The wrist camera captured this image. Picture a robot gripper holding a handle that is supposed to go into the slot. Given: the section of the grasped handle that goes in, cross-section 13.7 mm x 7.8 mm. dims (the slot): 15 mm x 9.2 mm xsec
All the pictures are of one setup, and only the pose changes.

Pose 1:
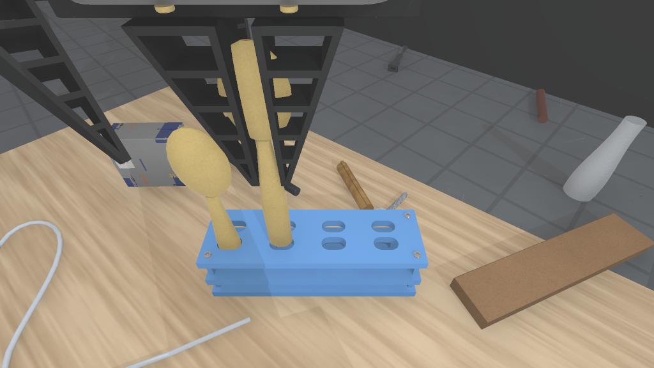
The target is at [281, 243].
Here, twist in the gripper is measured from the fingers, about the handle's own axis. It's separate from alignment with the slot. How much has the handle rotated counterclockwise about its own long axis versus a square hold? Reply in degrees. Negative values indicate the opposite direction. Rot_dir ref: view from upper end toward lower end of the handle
0
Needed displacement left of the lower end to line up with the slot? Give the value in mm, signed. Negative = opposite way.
-0.1
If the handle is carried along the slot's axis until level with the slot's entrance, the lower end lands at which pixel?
[281, 243]
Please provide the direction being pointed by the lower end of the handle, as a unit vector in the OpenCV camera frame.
[0.00, 0.72, 0.70]

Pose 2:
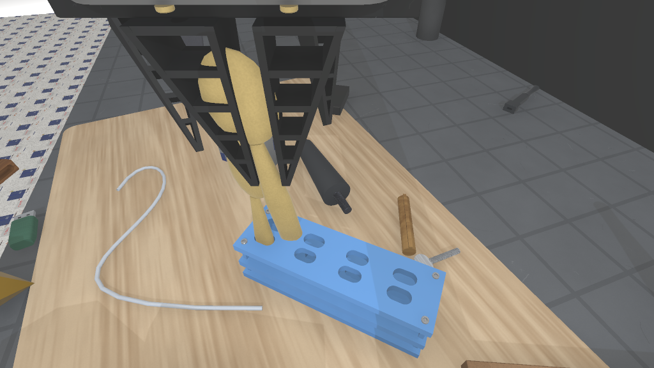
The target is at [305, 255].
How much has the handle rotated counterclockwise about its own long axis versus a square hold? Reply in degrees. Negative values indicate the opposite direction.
0
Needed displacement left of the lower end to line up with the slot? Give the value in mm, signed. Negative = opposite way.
-6.6
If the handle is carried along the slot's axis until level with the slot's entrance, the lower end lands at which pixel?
[294, 254]
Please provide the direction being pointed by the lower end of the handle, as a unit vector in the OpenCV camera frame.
[0.12, 0.65, 0.75]
